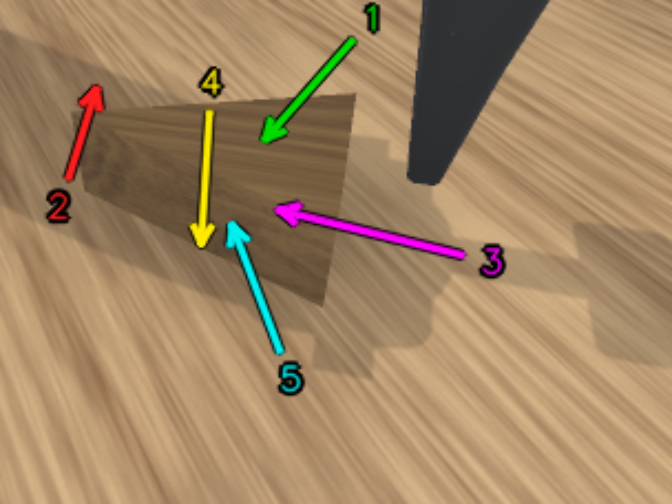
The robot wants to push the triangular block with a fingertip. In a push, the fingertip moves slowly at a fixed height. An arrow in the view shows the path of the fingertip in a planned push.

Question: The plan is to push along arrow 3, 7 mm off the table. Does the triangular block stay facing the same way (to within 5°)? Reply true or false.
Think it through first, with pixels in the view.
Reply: The push goes from [461, 255] to [279, 210].
In the view, it goes mostly left.
The center of mass is at [248, 180]. Projected to the push's height, it's at [247, 202].
The push's line passes through the center of mass.
Pushing left, through the center of mass, slides it with almost no turn.
Answer: true
